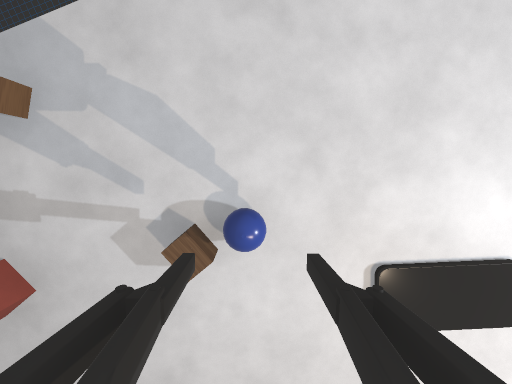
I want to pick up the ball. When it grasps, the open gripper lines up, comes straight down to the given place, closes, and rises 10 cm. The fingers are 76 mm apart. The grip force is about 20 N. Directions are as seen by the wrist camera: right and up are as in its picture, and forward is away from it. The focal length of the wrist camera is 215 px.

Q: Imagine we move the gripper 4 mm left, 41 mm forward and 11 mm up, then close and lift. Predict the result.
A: It slips out of the fingers as they lift.
